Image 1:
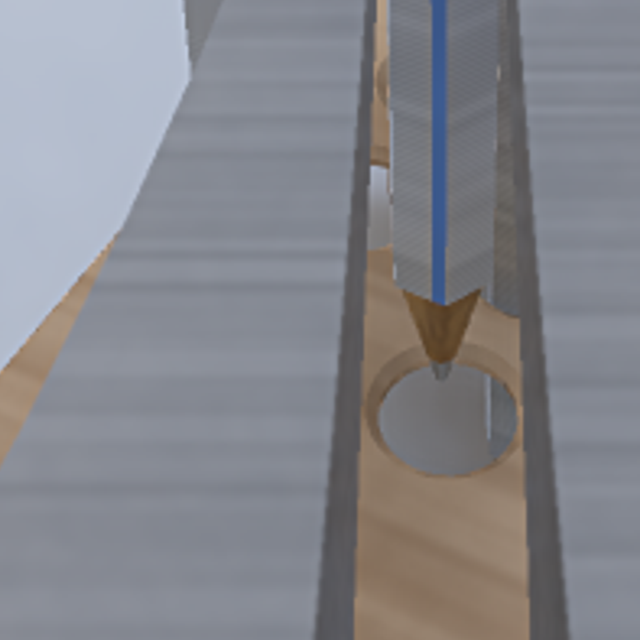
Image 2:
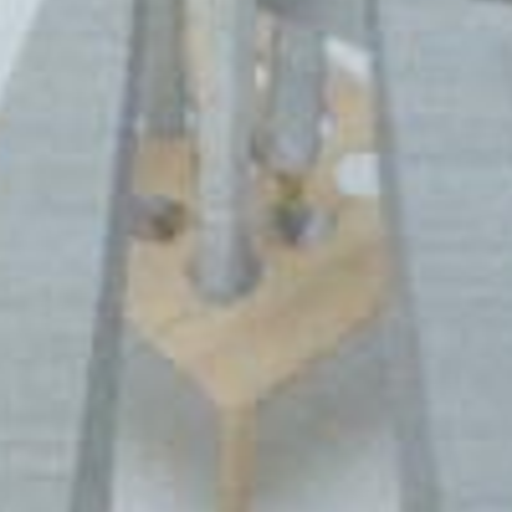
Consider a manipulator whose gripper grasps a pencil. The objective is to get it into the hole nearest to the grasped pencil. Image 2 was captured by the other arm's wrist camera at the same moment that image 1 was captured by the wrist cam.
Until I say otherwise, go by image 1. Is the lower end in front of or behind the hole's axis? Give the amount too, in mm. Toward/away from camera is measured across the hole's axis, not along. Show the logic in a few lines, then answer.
Image 1: lower end at (441, 377), hole at (448, 407)
Image 2: lower end at (290, 211), hole at (296, 219)
Let g be the gap along the axis, d the offset away from image 1's camera, and s the offset to the right in image 1
s ≈ -0.5 mm
In image 1 it looks 2.2 mm out along the axis: 0.61 g + 0.79 d = 2.2
In image 2 it looks -1.1 mm across the axis (right is positive): -0.95 d + 0.3 s = -1.1
Solving: g = 2.3 mm, d = 1.0 mm
So: behind, 1.0 mm

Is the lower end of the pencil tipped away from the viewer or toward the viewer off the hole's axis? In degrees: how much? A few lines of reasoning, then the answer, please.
Lower end at (441, 377)
30 mm back along its center line: (441, 102)
If it were straight, that would be at (441, 103)
The difference has a component of 0.6 px away from the viewer
At about 9.77 px/mm, that's 0.6 / 9.77 = 0.1 mm
Its back end leans asin(0.1 / 30) = 0° that way
So: 0°
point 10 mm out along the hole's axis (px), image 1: (448, 324)
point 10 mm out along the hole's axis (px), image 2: (298, 180)
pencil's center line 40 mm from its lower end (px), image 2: (298, 40)
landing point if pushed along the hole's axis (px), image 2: (289, 220)
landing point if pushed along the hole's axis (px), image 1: (441, 396)
